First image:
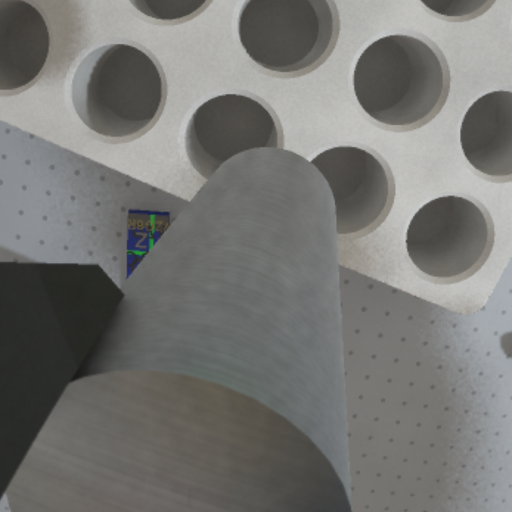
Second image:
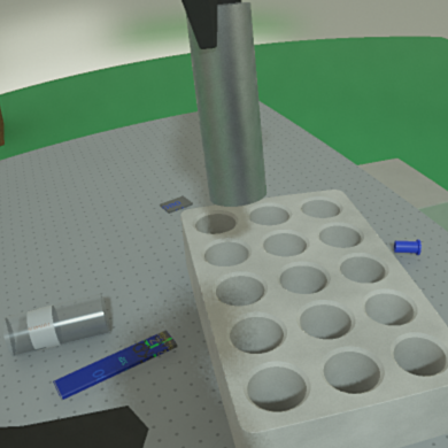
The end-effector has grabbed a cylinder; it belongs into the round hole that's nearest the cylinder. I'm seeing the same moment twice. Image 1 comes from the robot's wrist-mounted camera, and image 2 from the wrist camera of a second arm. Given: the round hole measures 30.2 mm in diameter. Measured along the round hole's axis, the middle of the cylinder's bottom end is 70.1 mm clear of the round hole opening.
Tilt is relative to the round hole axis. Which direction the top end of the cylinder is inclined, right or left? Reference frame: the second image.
It is inclined to the left.
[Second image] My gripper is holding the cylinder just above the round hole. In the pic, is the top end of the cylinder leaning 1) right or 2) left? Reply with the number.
2
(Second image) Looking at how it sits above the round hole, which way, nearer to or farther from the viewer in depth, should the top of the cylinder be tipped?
Toward the viewer
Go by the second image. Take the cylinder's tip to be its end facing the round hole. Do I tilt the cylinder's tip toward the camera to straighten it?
No.
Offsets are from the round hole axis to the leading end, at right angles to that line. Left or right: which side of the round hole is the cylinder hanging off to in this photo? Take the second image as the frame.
right
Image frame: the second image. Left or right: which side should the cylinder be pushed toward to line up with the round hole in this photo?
left
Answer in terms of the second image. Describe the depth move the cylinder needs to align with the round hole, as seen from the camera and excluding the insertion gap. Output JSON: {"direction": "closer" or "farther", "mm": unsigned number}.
{"direction": "farther", "mm": 10.7}
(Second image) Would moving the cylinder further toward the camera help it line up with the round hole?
No
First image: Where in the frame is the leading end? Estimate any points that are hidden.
[267, 214]
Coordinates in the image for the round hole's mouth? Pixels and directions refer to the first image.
[231, 141]
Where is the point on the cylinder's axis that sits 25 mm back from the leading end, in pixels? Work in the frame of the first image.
[256, 249]
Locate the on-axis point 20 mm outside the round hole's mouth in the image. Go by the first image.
[229, 152]
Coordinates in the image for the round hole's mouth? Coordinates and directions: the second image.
[240, 288]
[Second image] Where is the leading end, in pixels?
[238, 195]
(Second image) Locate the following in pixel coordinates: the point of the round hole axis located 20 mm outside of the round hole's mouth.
[238, 261]
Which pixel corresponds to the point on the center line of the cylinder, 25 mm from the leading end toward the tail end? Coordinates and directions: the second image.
[233, 149]
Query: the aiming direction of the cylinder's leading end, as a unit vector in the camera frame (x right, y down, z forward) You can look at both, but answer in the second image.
[0.06, 0.78, 0.62]
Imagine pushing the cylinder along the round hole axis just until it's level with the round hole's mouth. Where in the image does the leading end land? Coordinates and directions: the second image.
[242, 299]
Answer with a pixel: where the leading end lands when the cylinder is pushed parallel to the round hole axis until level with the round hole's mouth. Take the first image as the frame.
[260, 157]
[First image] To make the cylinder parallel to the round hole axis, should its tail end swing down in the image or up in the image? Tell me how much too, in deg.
0.3° down
